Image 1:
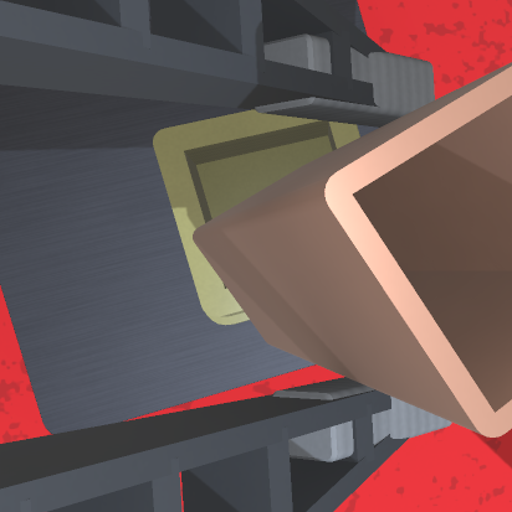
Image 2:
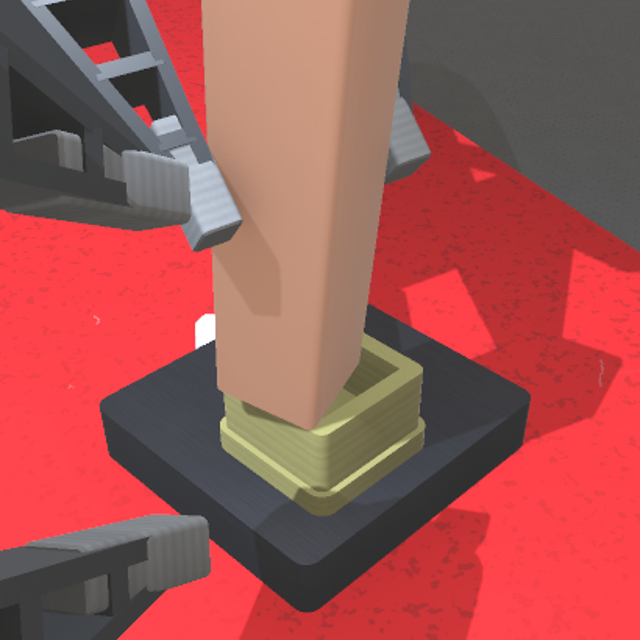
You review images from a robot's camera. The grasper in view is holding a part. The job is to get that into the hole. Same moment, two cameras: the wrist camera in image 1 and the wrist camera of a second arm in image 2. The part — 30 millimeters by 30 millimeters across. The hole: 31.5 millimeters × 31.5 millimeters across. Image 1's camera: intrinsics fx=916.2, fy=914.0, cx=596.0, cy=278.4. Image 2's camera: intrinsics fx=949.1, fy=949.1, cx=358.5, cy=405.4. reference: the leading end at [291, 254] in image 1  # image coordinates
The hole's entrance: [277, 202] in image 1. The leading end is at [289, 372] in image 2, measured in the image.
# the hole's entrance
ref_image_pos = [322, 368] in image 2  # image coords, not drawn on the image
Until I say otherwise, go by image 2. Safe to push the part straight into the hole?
Not yet. Tilt the part's back end 3.4° to the left and 12.2° further from the camera, pivoting on its leading end. Roll it 18.3° clockwise, as seen from its back end. Shift the part 9.2 mm to the right and 8.4 mm further from the camera. Then guide it straight in.

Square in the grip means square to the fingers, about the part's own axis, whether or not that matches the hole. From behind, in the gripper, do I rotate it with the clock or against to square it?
with

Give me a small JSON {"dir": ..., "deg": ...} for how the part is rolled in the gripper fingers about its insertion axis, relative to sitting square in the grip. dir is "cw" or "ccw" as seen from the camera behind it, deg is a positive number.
{"dir": "ccw", "deg": 30.4}

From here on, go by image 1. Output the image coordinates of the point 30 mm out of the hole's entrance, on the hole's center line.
[269, 184]

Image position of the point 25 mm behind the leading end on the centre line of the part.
[315, 252]

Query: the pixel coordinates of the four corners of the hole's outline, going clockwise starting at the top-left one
[183, 150], [328, 118], [366, 251], [224, 288]

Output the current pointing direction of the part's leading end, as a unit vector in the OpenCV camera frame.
[-0.48, -0.01, 0.88]

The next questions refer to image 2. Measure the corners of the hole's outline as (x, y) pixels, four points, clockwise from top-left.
[244, 368], [323, 324], [400, 368], [321, 419]

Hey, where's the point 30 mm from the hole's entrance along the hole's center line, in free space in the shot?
[322, 279]

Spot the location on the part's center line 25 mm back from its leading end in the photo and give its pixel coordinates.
[293, 309]

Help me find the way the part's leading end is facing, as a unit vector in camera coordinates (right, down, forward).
[-0.09, 0.62, 0.78]

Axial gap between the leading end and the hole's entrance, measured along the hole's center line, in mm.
5.2 mm

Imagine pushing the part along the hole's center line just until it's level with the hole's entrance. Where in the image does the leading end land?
[290, 387]

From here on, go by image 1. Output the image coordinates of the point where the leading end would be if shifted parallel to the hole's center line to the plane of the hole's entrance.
[292, 256]

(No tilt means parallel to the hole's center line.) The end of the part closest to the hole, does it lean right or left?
It leans left.

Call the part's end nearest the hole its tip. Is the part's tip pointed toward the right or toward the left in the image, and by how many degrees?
Toward the left, 12.4°
